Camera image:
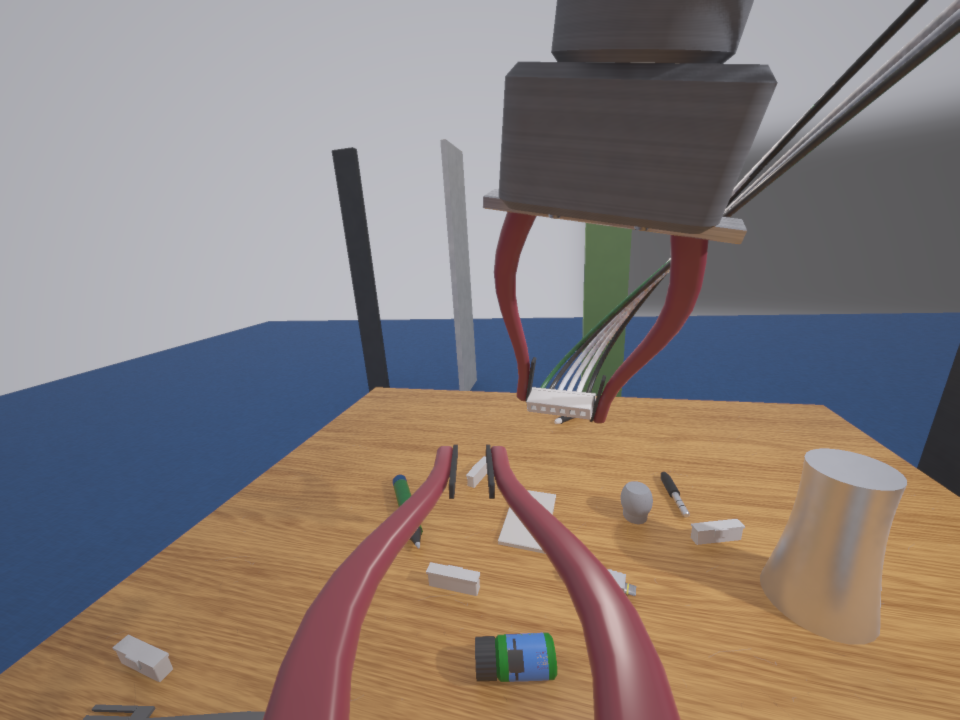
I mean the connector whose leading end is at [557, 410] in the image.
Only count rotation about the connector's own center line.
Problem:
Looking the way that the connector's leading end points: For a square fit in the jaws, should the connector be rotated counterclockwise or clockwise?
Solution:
Counterclockwise
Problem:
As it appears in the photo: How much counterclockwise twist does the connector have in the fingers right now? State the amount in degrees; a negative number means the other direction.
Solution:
13
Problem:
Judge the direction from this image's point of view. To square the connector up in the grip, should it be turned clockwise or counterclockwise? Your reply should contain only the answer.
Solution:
Clockwise
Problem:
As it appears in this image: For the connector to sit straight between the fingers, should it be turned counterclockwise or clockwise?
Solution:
Clockwise
